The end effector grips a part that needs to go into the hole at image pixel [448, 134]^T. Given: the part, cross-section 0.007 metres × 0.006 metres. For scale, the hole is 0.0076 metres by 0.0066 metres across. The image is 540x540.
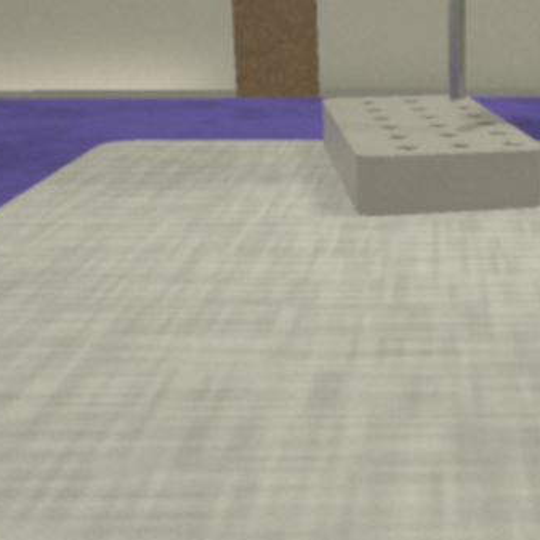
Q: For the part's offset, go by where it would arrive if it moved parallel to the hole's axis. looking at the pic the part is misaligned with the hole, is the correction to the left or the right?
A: to the left
